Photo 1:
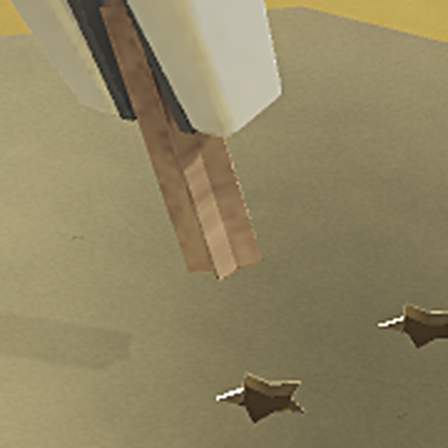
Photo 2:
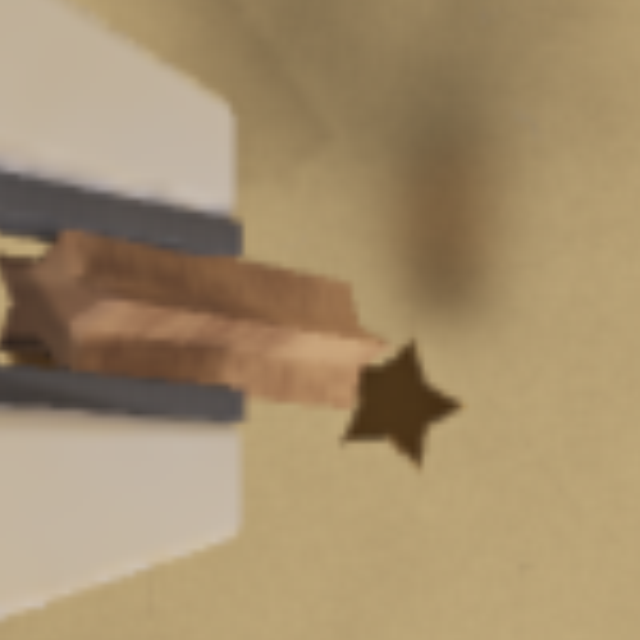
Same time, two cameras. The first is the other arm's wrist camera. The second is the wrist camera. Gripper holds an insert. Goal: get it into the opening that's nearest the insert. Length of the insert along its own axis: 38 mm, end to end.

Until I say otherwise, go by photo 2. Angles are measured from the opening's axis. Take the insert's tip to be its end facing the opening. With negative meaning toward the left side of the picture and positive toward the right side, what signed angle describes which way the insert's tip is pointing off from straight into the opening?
+11°
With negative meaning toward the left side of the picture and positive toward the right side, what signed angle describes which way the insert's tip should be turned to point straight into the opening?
-11°
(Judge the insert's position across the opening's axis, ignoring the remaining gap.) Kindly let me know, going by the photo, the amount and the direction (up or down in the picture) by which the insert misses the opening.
Up, 8 mm
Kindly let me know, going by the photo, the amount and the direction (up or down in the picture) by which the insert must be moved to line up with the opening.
Down, 8 mm
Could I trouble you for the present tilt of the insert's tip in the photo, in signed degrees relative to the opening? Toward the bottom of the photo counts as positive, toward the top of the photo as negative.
+14°
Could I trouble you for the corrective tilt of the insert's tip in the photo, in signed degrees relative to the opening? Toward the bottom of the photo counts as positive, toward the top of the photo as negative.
-14°
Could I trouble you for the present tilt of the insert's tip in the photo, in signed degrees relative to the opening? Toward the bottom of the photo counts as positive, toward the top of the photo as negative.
+14°
